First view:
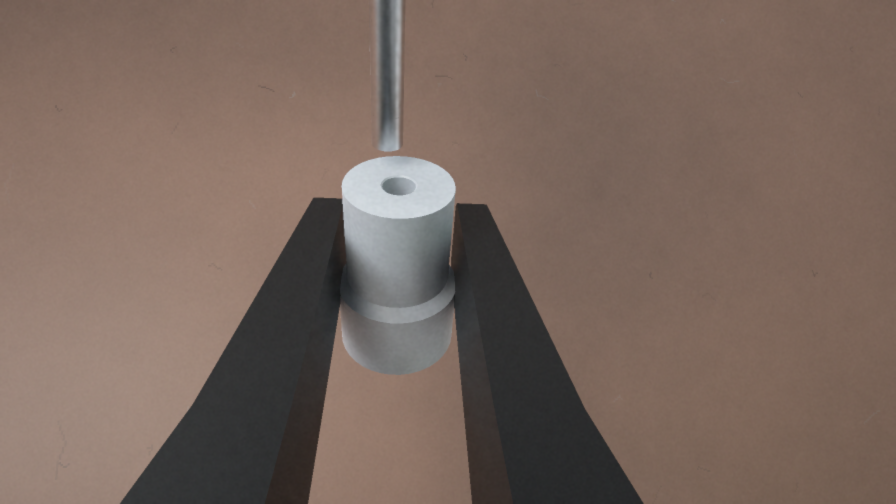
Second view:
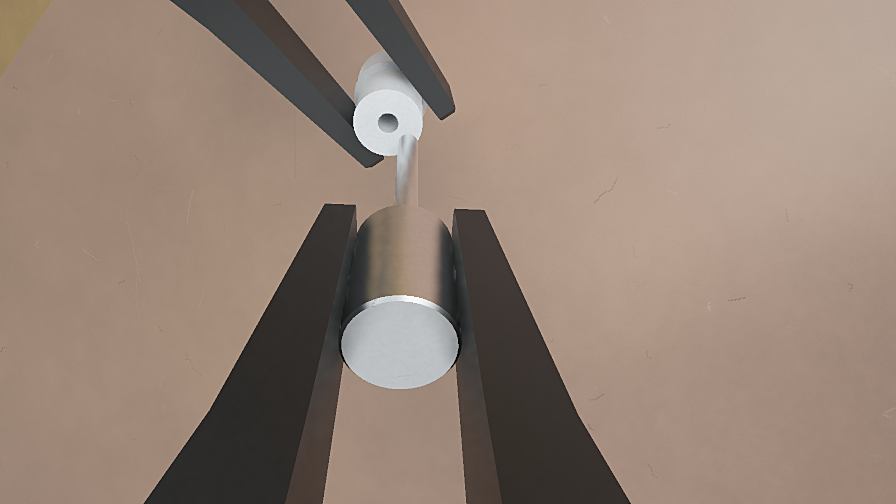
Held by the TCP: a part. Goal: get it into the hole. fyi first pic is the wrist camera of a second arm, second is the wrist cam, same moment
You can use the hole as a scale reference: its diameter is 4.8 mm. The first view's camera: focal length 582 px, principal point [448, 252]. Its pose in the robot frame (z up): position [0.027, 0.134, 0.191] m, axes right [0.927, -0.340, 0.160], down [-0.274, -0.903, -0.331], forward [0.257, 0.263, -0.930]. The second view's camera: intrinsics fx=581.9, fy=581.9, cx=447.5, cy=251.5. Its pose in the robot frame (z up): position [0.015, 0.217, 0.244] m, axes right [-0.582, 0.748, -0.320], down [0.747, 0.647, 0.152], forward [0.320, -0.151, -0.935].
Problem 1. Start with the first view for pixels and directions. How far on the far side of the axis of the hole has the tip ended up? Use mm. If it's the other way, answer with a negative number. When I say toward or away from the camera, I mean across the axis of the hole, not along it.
5.6

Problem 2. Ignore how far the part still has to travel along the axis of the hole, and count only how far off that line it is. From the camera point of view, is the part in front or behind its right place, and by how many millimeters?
Behind, 5.6 mm

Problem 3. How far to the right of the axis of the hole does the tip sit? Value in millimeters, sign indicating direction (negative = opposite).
-1.7

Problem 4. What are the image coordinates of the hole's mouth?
[399, 185]

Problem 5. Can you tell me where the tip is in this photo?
[387, 143]

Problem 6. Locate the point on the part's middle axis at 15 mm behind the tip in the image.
[387, 41]

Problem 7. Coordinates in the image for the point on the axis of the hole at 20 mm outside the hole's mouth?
[400, 46]

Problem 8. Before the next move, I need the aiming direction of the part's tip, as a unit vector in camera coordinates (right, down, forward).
[-0.06, 0.77, 0.63]

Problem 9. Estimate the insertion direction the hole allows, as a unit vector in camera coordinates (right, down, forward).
[-0.06, 0.77, 0.63]

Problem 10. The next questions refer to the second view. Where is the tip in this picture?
[408, 143]

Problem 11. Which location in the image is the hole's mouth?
[388, 123]

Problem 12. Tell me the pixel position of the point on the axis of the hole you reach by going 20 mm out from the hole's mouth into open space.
[383, 157]

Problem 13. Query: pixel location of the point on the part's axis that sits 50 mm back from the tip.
[403, 261]

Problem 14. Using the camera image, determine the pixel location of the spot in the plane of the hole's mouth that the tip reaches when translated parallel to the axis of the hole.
[408, 137]

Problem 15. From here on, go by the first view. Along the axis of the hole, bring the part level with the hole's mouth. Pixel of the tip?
[387, 164]
